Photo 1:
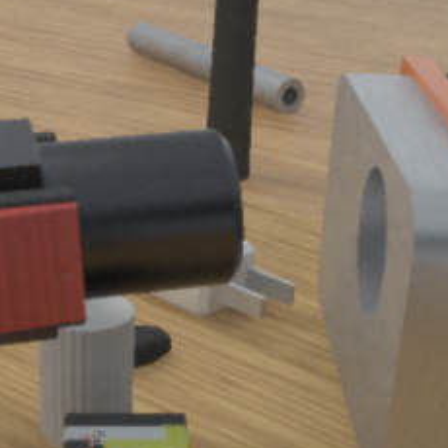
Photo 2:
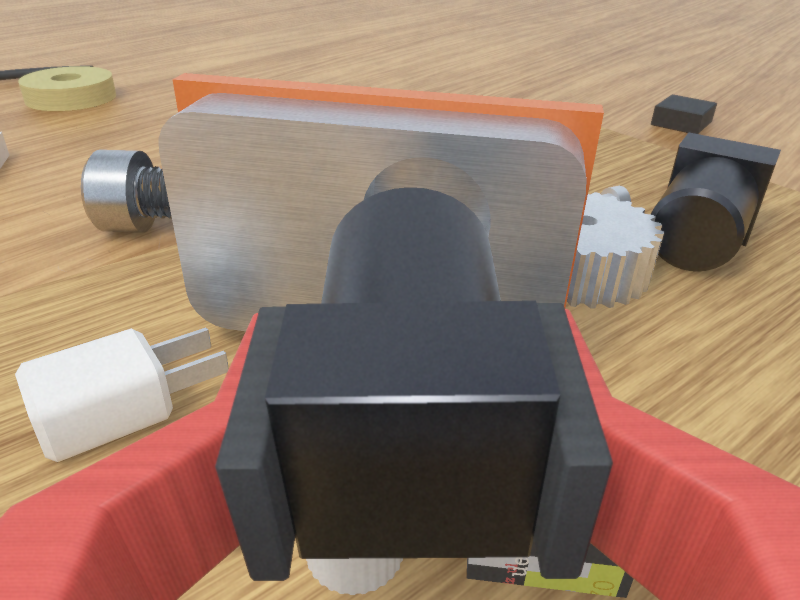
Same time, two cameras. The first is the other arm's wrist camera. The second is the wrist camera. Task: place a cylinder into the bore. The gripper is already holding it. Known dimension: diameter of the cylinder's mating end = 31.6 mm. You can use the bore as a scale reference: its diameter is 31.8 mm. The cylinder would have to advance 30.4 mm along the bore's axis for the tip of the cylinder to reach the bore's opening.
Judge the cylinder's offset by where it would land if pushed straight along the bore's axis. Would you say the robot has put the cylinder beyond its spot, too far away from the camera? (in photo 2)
No
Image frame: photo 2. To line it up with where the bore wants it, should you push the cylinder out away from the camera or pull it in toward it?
Push out
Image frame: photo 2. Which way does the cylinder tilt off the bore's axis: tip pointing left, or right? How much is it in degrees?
Left, 12°
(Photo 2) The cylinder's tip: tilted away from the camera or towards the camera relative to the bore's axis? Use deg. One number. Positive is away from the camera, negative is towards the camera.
-1
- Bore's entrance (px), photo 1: (370, 242)
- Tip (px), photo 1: (227, 205)
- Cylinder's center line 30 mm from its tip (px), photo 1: (80, 220)
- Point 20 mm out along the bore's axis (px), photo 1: (275, 238)
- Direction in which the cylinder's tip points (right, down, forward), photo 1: [0.98, -0.11, 0.18]
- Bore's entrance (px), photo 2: (425, 219)
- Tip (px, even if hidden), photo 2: (410, 253)
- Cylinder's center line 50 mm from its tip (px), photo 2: (412, 455)
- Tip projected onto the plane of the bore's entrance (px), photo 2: (433, 192)
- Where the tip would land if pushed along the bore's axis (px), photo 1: (376, 212)
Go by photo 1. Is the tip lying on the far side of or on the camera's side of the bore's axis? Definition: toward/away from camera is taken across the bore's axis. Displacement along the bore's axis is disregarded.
Camera's side
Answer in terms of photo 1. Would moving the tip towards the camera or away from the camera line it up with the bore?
Away
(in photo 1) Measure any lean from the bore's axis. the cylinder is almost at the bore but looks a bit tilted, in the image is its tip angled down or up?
its tip is angled up.
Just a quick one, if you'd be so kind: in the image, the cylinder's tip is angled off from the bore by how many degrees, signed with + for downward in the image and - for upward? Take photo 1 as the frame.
-8°
